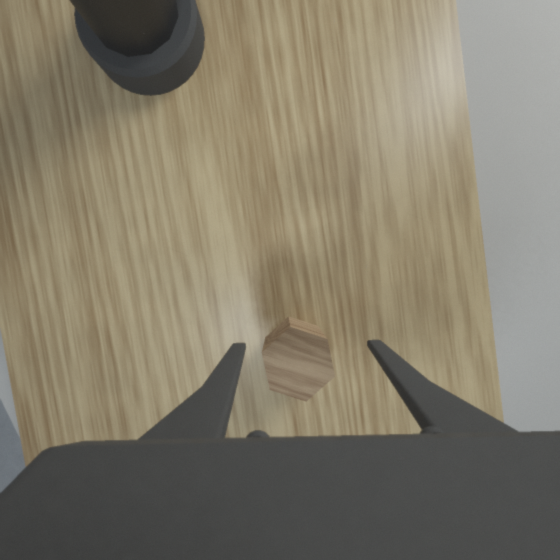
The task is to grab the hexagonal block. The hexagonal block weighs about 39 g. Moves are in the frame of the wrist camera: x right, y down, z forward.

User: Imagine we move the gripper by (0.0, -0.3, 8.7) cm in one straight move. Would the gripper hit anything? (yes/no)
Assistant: yes
